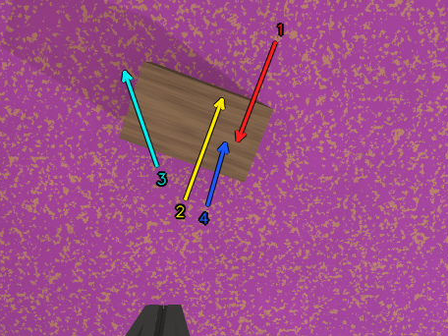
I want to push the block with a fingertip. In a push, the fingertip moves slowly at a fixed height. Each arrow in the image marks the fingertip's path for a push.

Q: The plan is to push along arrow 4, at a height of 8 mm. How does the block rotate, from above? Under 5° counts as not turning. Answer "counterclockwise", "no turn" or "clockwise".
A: counterclockwise
